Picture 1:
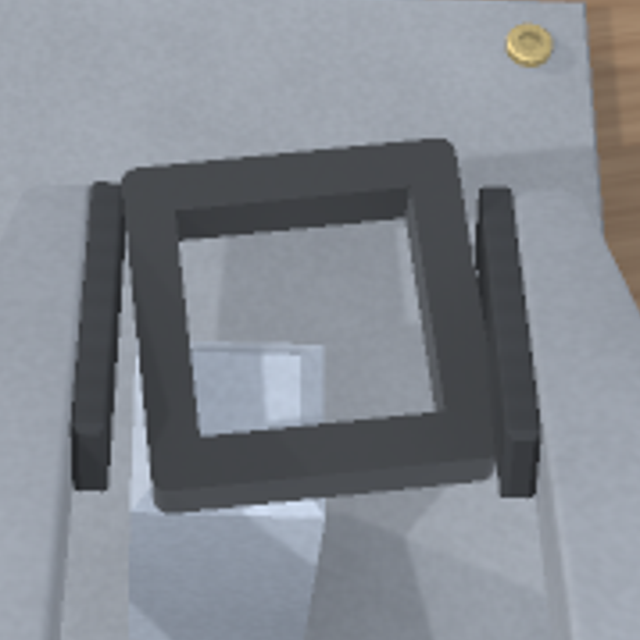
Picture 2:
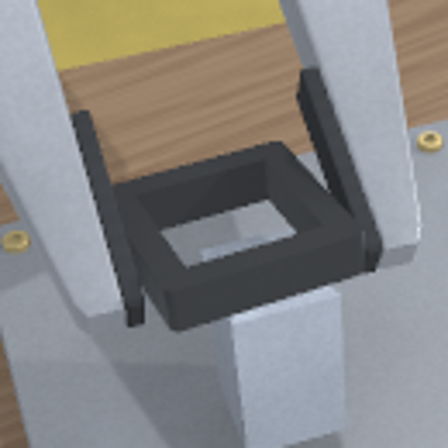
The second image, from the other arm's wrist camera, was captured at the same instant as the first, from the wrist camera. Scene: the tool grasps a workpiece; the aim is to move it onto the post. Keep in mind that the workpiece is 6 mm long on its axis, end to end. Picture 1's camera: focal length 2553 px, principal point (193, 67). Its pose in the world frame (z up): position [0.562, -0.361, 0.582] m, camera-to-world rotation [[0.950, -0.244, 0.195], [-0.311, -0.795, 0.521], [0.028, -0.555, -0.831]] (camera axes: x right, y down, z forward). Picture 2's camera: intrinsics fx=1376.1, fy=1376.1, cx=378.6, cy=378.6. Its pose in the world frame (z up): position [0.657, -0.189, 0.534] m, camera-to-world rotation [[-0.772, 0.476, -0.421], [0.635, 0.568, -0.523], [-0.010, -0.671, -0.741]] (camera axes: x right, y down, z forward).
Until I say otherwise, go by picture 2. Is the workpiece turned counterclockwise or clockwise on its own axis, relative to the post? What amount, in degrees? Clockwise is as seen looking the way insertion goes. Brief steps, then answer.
Across its leading end, its midline runs from (136, 280) to (323, 224)
Matched to the post, that would run from (132, 273) to (327, 230)
So it's rolled about 7° counterclockwise
So: counterclockwise, 7°
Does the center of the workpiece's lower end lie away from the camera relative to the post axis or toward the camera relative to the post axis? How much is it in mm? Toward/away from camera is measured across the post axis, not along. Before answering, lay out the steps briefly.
Picture 2: leading end at (232, 251), post at (268, 262)
Picture 1: leading end at (305, 337), post at (229, 415)
Let g be the gap along the axis, d the offset away from picture 2's camera, and s the offset to the right in picture 2
s ≈ -4.0 mm
In picture 2 it looks 1.5 mm out along the axis: 0.73 g + 0.68 d + 0.01 s = 1.5
In picture 1 it looks 5.7 mm out along the axis: 0.44 g - 0.89 d + 0.13 s = 5.7
Solving: g = 5.9 mm, d = -4.1 mm
So: toward, 4.1 mm
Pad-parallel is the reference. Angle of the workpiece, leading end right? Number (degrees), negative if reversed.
0
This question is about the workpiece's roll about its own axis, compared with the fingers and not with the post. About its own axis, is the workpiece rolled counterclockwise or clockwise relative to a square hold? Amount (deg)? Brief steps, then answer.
Across its leading end, its midline runs from (136, 280) to (323, 224)
Square in the fingers, that would run from (132, 273) to (327, 230)
So it's rolled about 7° counterclockwise
So: counterclockwise, 7°
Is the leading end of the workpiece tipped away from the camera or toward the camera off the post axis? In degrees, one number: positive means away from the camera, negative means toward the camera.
-8
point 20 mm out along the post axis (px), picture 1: (242, 274)
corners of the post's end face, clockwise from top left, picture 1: (161, 350), (300, 354), (300, 482), (157, 478)
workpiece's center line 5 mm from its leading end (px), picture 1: (307, 311)
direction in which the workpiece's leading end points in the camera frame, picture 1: [0.01, 0.44, 0.90]
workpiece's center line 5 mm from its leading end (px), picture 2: (228, 214)
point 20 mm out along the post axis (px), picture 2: (255, 124)
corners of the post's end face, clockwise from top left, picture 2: (217, 245), (295, 226), (320, 278), (240, 299)
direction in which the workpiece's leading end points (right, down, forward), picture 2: [0.02, 0.77, 0.64]
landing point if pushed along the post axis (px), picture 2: (236, 289)
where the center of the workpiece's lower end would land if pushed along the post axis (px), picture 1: (299, 377)
